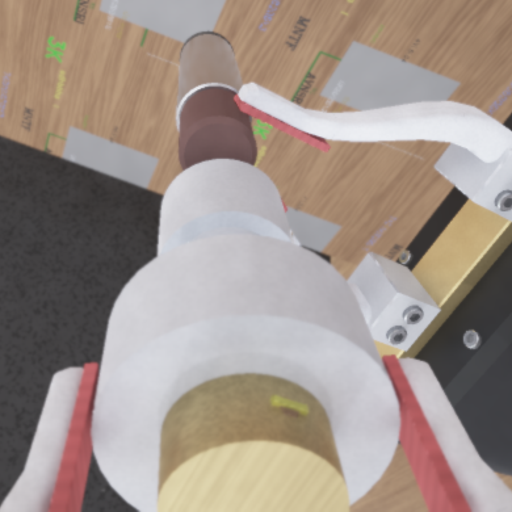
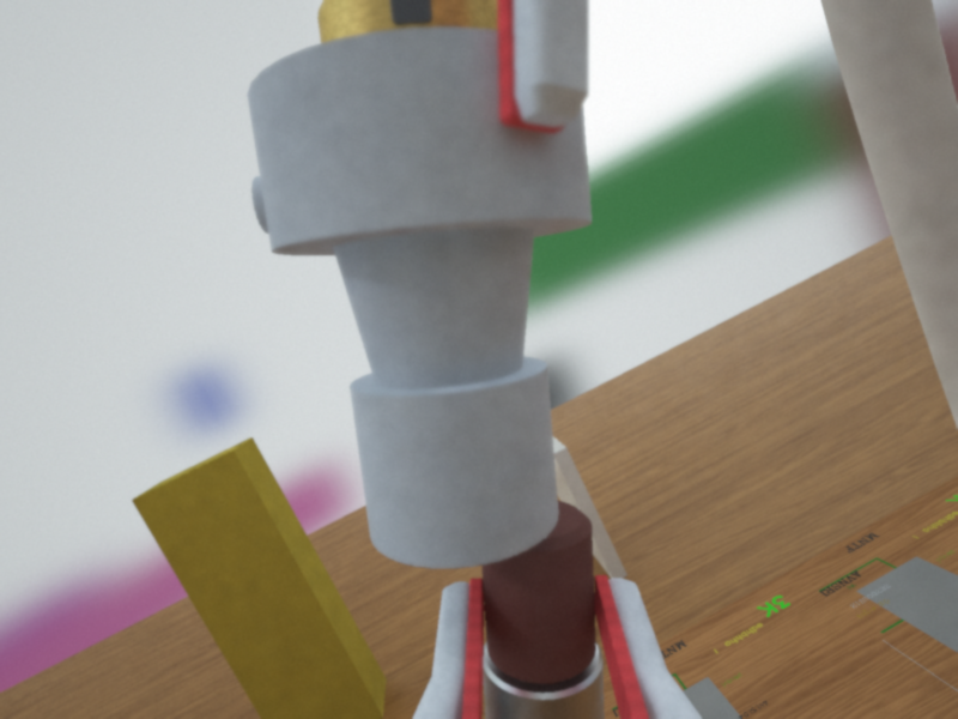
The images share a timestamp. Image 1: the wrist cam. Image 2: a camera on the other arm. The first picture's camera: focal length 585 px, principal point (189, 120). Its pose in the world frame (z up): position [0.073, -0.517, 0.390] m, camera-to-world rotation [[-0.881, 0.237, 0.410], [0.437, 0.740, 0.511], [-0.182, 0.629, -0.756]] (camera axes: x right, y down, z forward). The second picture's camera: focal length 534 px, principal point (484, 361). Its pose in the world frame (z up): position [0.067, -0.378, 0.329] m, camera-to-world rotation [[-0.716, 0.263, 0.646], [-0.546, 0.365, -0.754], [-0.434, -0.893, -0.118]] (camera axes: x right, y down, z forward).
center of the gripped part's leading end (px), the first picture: (221, 212)
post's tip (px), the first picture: (218, 155)
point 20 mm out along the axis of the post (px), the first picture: (222, 195)
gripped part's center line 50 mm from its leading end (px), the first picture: (239, 384)
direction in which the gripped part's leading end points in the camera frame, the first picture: [-0.01, -0.38, 0.92]
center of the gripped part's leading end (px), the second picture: (464, 518)
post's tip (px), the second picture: (534, 516)
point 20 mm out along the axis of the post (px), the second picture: (528, 397)
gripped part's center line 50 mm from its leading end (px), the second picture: (428, 174)
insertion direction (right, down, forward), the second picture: [0.06, 0.99, 0.13]
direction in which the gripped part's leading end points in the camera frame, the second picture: [0.09, 0.98, 0.16]
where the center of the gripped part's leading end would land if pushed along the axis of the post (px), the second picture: (466, 540)
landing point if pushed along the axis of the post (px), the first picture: (220, 205)
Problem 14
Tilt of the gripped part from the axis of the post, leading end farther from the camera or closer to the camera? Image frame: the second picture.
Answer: farther
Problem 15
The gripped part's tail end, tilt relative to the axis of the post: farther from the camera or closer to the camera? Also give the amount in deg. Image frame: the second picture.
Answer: closer, 2°
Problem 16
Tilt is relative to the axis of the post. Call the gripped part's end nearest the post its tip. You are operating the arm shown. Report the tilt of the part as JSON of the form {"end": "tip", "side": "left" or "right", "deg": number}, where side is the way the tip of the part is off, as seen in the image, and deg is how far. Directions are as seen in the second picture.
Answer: {"end": "tip", "side": "right", "deg": 2}
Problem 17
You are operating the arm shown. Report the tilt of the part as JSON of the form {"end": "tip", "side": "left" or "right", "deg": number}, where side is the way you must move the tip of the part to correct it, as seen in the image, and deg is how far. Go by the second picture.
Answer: {"end": "tip", "side": "left", "deg": 2}
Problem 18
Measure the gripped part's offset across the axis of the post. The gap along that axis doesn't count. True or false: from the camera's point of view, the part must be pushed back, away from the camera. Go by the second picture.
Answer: True
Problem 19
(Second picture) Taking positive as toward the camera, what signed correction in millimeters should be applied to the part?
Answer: -7.0 mm
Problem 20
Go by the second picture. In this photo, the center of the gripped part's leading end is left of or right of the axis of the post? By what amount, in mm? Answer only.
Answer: left, 11.0 mm
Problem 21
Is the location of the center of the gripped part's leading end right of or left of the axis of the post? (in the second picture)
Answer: left
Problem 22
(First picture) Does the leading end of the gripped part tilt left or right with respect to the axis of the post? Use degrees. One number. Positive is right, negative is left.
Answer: 0
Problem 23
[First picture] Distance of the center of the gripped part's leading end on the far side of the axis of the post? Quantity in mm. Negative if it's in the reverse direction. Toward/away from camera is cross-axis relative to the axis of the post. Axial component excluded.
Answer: 13.0
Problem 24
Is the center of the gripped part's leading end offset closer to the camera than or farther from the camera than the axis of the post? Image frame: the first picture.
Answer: farther
